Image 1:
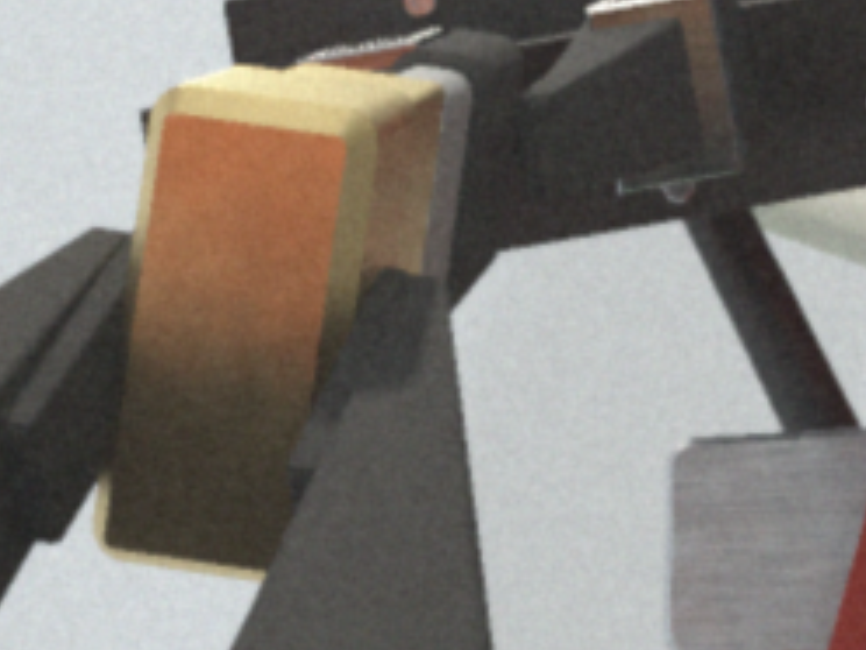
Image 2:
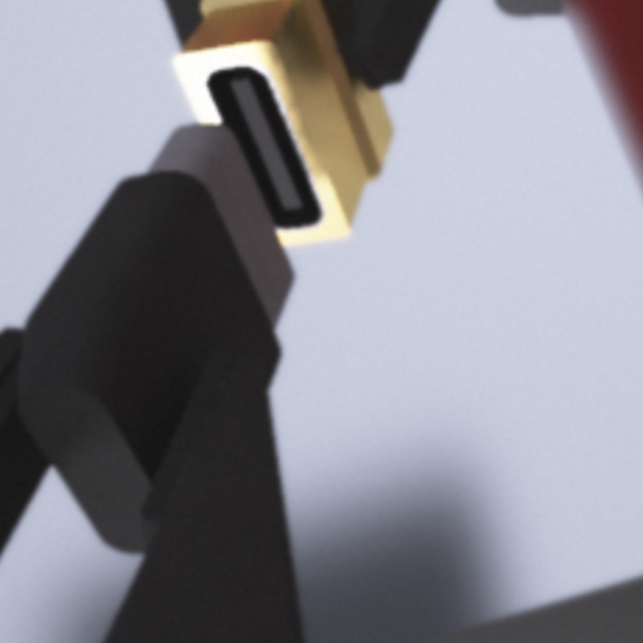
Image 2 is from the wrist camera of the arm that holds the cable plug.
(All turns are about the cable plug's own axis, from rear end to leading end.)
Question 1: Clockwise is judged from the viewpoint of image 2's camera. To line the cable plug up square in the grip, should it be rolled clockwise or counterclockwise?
clockwise
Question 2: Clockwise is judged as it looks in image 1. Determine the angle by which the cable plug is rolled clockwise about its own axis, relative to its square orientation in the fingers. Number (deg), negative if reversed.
18
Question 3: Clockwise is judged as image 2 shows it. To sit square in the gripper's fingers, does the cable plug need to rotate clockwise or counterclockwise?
clockwise
